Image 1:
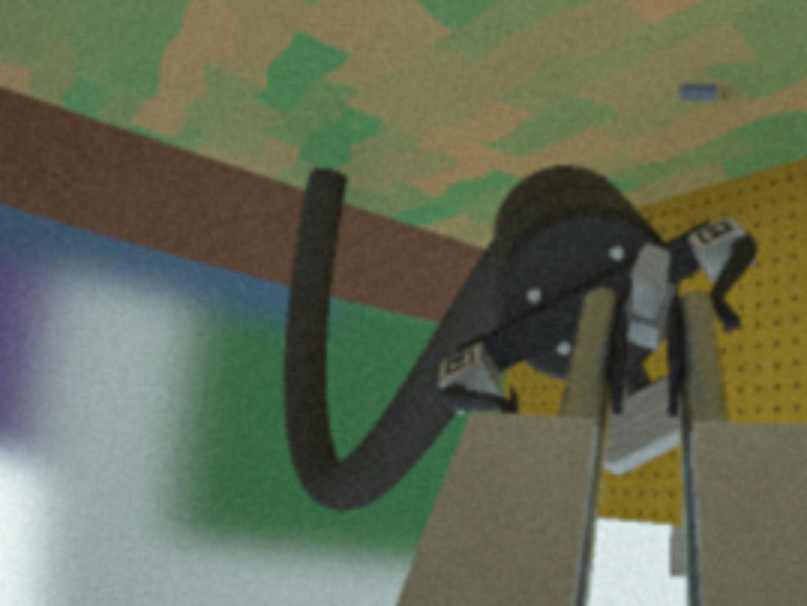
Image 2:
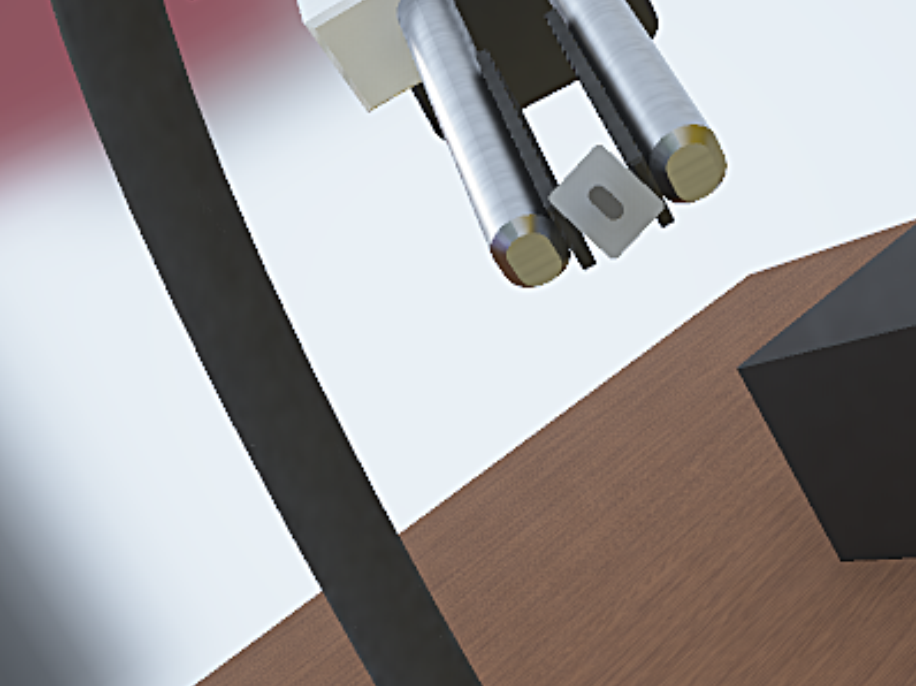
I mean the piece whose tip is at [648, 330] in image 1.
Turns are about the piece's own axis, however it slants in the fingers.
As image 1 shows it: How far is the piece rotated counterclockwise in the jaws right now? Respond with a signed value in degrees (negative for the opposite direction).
-18.4

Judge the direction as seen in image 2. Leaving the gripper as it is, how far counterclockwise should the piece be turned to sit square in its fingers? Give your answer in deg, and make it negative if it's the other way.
-18.4
